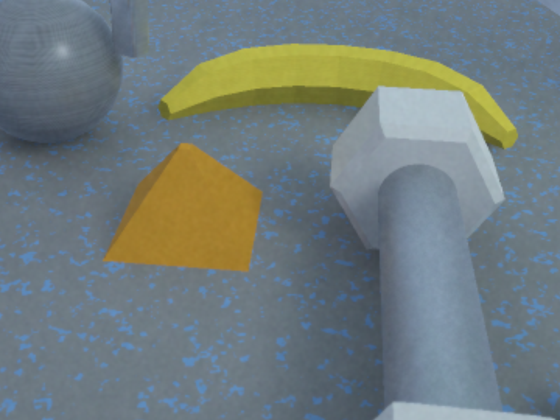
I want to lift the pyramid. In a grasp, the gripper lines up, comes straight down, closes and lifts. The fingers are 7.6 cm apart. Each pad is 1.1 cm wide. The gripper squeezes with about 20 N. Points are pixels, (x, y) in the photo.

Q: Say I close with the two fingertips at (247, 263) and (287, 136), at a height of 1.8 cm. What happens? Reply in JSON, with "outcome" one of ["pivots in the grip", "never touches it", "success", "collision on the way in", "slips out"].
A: {"outcome": "never touches it"}
